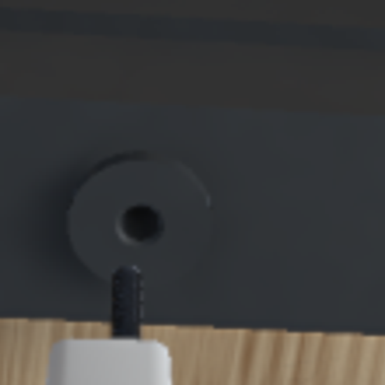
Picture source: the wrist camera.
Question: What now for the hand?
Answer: Tilt the grasped object's back end 8.2° nearer to the camera, pivoting on its leading end. Move the grasped object 1.3 mm to the right. Then guide it straight in.
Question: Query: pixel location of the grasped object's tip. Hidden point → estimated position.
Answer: (126, 276)
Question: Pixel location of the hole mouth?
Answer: (140, 225)
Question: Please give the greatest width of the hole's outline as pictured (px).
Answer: 40 px
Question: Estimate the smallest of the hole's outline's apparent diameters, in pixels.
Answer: 36 px
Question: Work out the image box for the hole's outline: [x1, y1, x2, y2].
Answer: [120, 207, 160, 243]
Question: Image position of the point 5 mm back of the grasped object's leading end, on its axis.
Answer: (126, 307)
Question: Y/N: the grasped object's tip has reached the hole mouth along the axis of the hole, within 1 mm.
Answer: No
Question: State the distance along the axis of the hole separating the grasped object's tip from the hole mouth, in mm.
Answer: 11.1 mm
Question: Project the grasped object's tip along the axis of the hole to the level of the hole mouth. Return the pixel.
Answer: (127, 225)
